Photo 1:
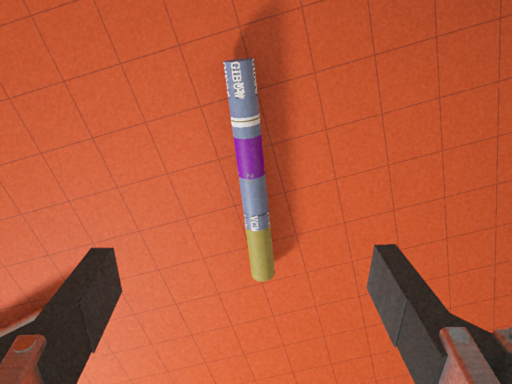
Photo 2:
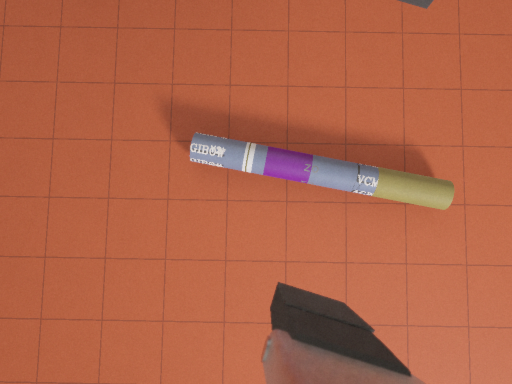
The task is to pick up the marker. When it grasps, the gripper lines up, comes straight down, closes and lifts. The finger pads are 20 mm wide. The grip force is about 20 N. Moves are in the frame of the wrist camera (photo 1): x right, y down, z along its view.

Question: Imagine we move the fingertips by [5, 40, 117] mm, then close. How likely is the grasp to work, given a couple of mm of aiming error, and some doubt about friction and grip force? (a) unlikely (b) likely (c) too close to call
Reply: a

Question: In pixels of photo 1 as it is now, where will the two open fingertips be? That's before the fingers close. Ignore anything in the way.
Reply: [190, 290] and [324, 288]

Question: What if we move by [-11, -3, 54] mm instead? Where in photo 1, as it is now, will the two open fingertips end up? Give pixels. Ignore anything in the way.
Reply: [137, 240] and [316, 238]

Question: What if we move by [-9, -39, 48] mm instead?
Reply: [137, 172] and [322, 171]
